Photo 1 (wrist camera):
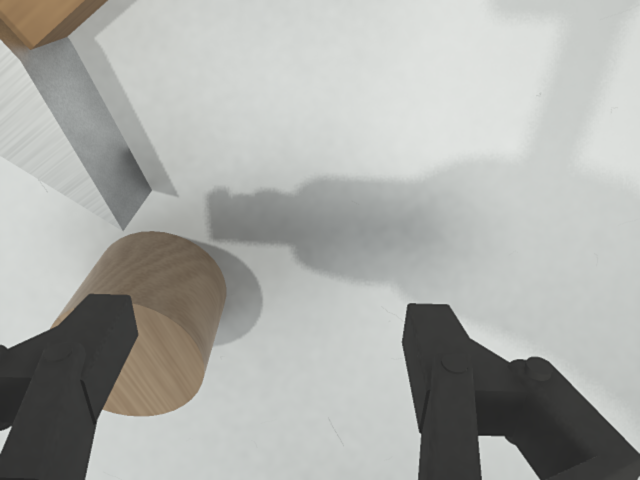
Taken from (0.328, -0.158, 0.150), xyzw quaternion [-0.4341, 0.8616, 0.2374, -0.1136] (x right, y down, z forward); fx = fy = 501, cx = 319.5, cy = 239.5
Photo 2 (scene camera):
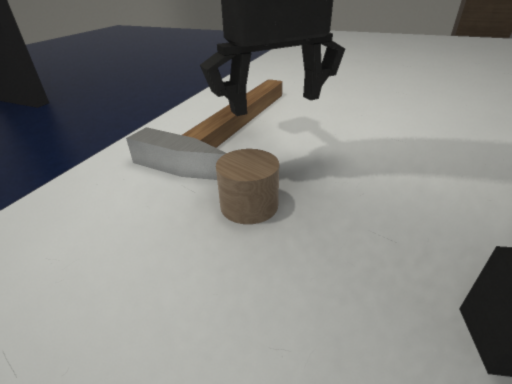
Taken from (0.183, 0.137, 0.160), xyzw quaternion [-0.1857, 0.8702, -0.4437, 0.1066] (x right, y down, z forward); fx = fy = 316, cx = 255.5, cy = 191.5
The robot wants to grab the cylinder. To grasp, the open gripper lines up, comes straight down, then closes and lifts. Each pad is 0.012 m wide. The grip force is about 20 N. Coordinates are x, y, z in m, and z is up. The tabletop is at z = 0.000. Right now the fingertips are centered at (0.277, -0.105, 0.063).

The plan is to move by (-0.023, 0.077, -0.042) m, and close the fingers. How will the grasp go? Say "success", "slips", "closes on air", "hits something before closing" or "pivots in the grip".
slips

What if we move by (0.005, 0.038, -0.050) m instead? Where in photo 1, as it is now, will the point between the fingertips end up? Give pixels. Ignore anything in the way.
(185, 265)

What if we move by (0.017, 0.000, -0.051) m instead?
(249, 172)

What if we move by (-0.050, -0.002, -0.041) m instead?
(383, 332)

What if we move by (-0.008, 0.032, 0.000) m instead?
(190, 399)
